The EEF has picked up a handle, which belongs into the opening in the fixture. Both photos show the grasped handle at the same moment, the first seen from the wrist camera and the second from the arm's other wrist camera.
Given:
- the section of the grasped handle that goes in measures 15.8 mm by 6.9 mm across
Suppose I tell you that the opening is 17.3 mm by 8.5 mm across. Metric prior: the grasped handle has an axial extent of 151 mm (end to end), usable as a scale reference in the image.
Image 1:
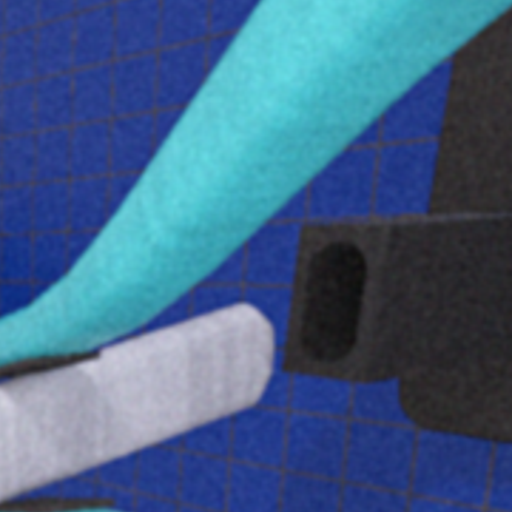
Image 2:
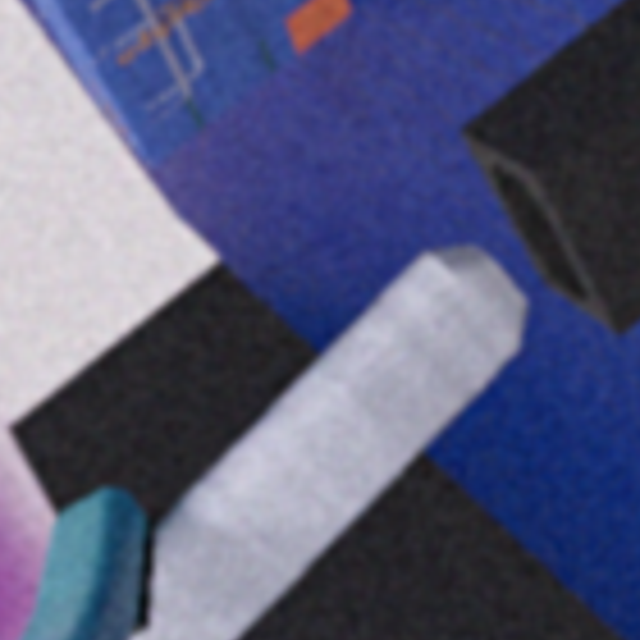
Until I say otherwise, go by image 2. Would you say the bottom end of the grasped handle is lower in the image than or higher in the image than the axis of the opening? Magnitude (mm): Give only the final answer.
Lower, 1 mm
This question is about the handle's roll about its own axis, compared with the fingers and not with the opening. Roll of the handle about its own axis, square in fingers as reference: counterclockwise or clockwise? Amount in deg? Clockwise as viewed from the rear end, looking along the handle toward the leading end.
Clockwise, 17 deg
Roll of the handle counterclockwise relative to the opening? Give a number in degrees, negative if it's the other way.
-1
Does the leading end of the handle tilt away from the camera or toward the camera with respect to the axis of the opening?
Toward
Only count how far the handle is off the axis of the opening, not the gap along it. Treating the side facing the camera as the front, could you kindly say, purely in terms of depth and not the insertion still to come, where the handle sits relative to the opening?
Behind it
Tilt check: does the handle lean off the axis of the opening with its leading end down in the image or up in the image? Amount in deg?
Up, 7 deg
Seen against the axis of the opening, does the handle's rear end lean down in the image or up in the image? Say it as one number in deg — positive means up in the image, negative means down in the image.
-7
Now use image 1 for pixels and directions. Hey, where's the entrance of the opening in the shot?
(332, 303)
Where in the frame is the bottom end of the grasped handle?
(260, 349)
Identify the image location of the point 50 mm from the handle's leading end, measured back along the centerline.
(4, 441)
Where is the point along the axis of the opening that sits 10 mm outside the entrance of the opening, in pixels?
(286, 308)
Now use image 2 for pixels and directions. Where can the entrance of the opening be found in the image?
(539, 233)
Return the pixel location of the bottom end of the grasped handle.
(499, 273)
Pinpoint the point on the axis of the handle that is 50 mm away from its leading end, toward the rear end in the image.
(155, 625)
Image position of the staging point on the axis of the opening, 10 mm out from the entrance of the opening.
(459, 299)
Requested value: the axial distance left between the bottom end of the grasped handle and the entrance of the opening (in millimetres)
3 mm
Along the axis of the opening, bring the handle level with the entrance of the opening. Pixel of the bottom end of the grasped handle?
(522, 255)
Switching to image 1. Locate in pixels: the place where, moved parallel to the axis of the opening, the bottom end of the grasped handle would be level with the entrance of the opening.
(273, 347)
